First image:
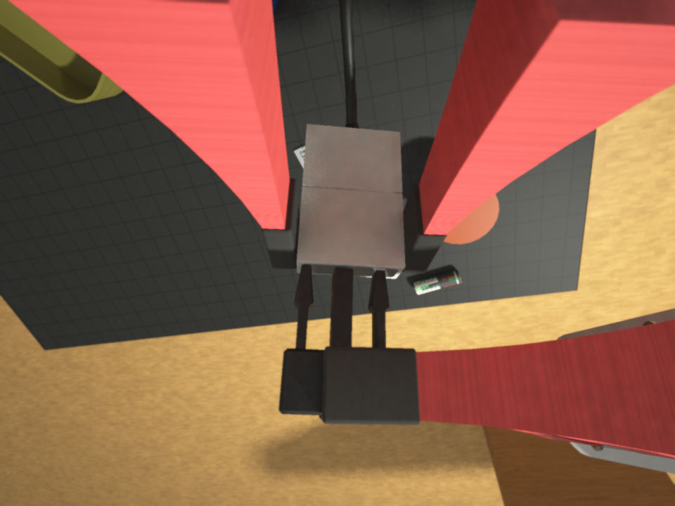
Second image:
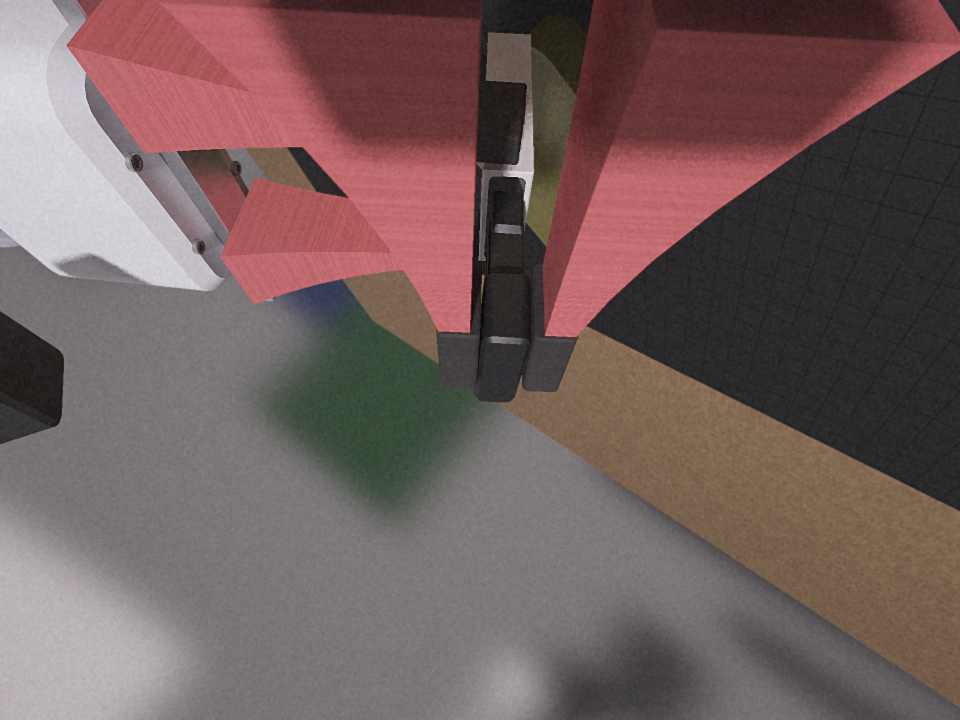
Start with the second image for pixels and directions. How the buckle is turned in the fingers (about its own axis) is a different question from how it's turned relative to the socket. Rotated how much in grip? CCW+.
-1.6°

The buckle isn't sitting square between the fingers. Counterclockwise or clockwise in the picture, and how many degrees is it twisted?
Clockwise, 1.6°

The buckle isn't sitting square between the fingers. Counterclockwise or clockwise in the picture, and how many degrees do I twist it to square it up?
Counterclockwise, 1.6°

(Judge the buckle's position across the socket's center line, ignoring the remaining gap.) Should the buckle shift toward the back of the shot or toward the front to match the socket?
Toward the front

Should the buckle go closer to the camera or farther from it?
Closer

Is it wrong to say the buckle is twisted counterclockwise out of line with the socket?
Yes

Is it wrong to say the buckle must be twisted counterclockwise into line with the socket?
No

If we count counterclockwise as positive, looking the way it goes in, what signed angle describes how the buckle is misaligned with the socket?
-1.6°
